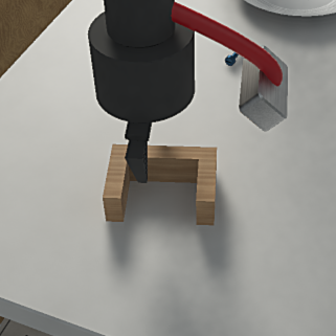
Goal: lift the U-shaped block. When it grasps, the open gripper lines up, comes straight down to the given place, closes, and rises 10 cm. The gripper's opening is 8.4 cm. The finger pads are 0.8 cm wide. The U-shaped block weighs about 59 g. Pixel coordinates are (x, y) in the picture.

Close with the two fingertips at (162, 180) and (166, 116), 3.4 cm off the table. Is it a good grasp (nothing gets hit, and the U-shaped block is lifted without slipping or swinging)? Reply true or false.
false
